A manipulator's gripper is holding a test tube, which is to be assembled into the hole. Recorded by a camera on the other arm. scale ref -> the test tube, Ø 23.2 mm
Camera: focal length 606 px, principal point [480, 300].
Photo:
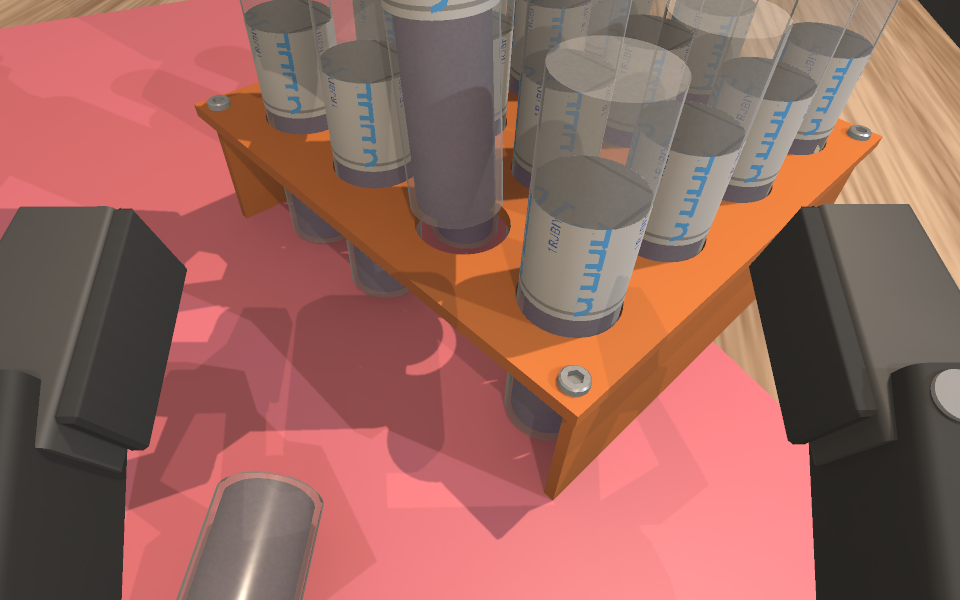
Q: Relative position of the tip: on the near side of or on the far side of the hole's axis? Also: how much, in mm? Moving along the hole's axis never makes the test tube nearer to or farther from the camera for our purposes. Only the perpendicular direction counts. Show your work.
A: Tip at [456, 203], hole at [462, 222]
Gap along the axis ≈ 3.4 mm
Pushed straight in, it lands at [456, 214]
Its miss has a component of 7.8 px to the far side
Scale that way ≈ 2.52 px/mm
Offset = 7.8 / 2.52 = 3.1 mm
Answer: Far side, 3.1 mm

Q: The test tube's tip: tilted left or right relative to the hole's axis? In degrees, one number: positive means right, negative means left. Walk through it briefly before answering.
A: Tip at [456, 203]
30 mm back along its center line: [448, 88]
If it were straight, that would be at [458, 90]
The difference has a component of 10.6 px left
At about 4.68 px/mm, that's 10.6 / 4.68 = 2.3 mm
Its tail end leans asin(2.3 / 30) = 4° that way, so its tip points right
Answer: 4

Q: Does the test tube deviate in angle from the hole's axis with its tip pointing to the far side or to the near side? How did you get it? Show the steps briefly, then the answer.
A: If it were straight, the test tube would be seen about 52° from end-on
It's seen about 55° from end-on
Its tail end leans 55 - 52 = 3° to the far side, so its tip points to the near side
Answer: Near side

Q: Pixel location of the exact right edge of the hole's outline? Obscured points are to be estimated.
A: [510, 223]

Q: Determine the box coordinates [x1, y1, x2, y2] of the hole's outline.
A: [414, 193, 510, 254]

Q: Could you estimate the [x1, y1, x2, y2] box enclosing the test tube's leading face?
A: [415, 179, 498, 228]

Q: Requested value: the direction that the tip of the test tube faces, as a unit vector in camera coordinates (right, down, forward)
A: [0.04, 0.71, 0.70]

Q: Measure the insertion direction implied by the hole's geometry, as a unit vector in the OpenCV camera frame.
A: [-0.04, 0.69, 0.73]

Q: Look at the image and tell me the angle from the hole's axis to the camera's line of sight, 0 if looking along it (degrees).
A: 51 degrees

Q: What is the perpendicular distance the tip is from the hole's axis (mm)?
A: 3.5 mm
